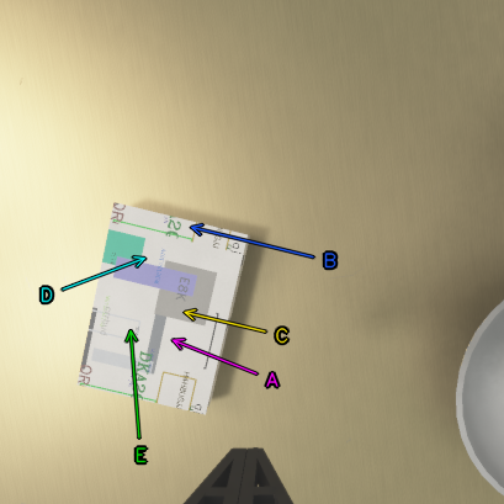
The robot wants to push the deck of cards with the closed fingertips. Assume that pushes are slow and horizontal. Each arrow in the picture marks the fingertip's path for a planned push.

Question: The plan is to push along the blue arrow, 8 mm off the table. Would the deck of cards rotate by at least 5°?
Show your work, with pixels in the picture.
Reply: The push goes from (313, 257) to (191, 227).
In the picture, it goes mostly left.
The center of mass is at (166, 308).
The push's line passes above the center of mass.
Pushing left, above the center of mass, turns it counterclockwise.
Answer: Yes
